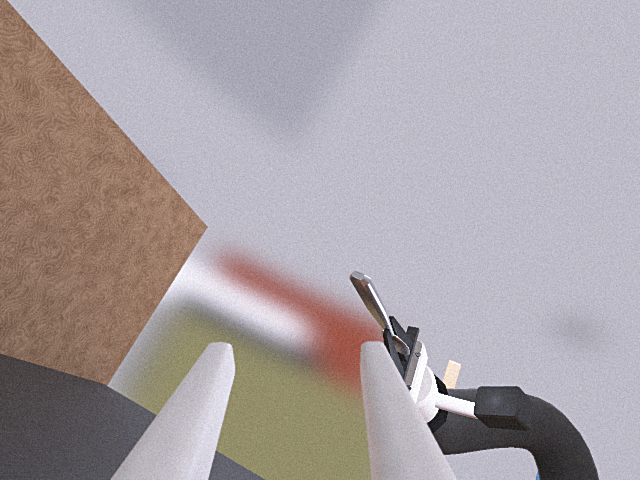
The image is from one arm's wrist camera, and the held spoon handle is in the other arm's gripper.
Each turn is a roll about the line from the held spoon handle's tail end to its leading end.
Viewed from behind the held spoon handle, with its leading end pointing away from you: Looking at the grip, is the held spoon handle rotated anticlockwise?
Yes
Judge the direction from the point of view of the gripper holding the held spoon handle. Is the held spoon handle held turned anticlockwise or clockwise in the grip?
Anticlockwise
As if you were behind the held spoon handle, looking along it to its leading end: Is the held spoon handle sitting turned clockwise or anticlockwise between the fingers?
Anticlockwise
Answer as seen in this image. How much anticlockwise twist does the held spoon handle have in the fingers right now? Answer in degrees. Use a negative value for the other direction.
-16
